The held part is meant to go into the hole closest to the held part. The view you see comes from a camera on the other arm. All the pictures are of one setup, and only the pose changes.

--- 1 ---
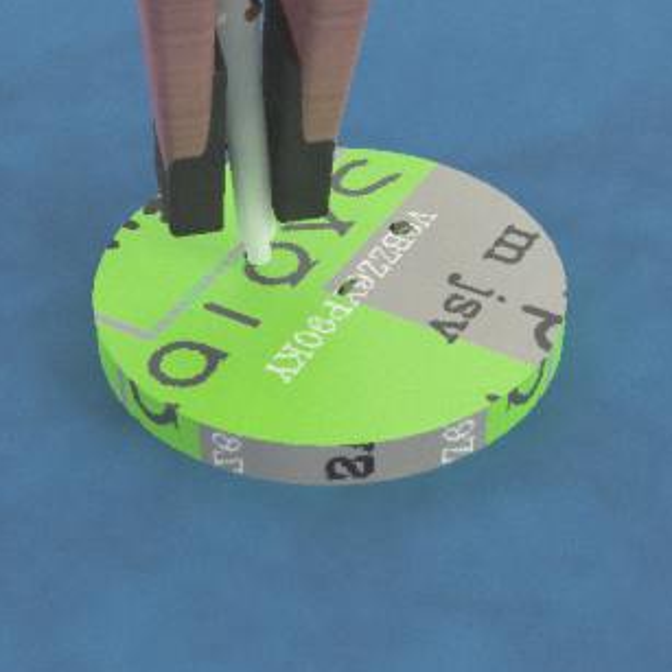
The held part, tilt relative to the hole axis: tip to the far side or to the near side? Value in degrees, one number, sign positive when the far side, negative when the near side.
0.4

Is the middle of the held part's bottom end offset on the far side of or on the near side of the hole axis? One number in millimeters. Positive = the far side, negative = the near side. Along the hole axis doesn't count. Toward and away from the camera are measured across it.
-3.3

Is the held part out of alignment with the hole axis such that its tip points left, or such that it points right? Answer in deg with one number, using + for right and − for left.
2.2

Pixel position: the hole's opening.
(255, 254)

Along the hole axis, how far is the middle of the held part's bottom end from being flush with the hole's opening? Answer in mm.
1.8 mm

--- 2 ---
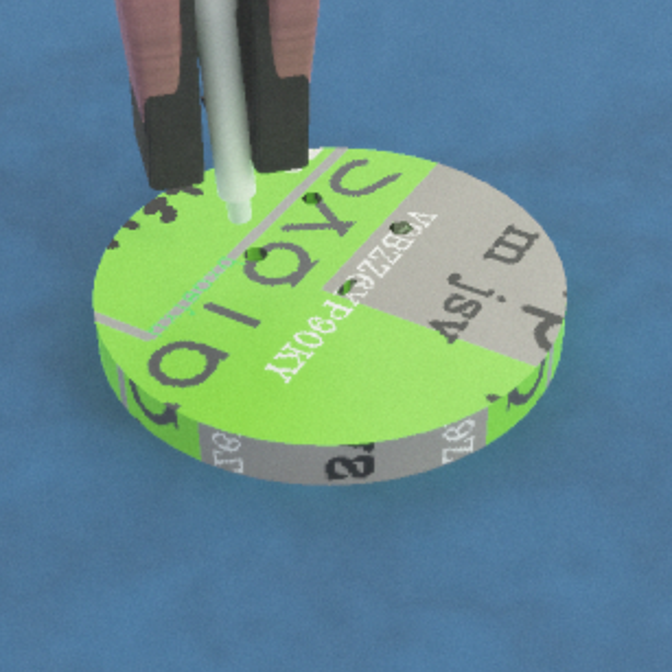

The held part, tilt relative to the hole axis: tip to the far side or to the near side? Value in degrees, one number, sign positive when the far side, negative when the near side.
0.6

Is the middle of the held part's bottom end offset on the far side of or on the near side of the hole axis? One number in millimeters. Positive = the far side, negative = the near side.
-2.2

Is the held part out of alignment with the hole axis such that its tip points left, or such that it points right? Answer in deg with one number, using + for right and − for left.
3.1

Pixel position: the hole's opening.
(255, 254)

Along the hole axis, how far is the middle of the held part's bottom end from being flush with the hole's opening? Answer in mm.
9.0 mm

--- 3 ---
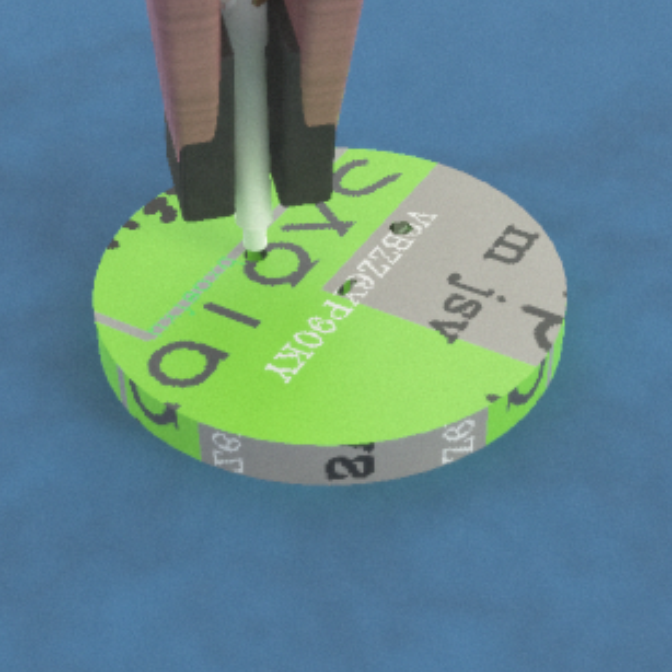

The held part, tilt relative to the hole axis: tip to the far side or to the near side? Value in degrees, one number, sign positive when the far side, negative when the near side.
0.0

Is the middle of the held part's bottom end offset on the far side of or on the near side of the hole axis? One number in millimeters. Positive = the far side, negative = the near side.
0.0

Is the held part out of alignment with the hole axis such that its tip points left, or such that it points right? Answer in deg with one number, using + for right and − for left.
0.0

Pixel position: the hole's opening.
(255, 254)

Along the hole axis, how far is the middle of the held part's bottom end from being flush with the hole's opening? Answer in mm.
2.0 mm
